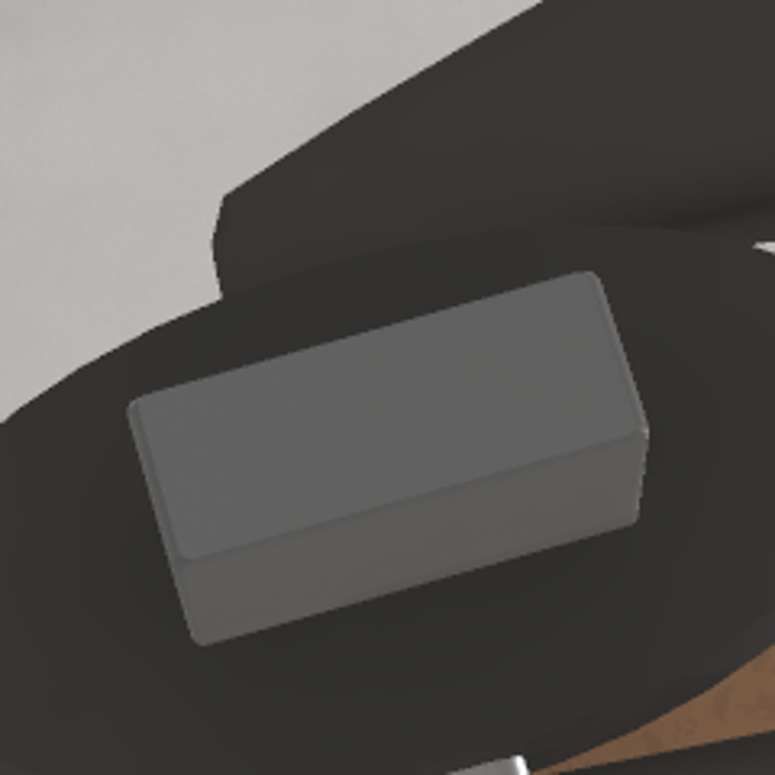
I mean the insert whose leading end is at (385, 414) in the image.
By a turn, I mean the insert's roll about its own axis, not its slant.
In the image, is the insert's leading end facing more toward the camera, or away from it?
Toward
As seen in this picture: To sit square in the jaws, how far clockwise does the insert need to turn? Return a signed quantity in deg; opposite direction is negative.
+4
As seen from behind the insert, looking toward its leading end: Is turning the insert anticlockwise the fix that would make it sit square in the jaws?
Yes
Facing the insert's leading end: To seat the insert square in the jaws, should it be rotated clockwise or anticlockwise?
Clockwise
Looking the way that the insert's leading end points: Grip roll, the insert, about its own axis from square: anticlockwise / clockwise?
Clockwise
